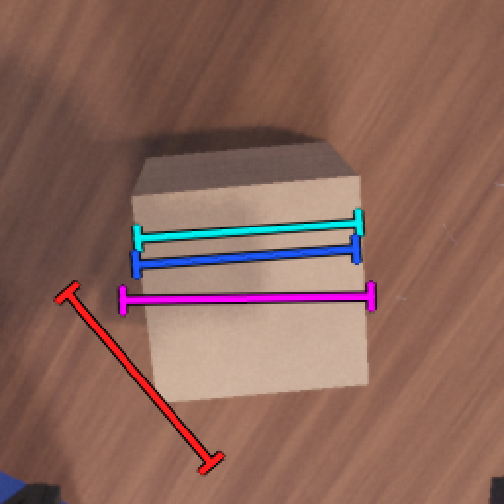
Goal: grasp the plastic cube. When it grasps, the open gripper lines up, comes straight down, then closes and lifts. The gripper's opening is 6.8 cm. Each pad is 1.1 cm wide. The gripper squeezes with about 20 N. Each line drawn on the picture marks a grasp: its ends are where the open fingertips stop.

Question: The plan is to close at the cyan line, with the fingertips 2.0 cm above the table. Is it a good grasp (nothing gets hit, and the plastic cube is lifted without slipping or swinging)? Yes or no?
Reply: Yes
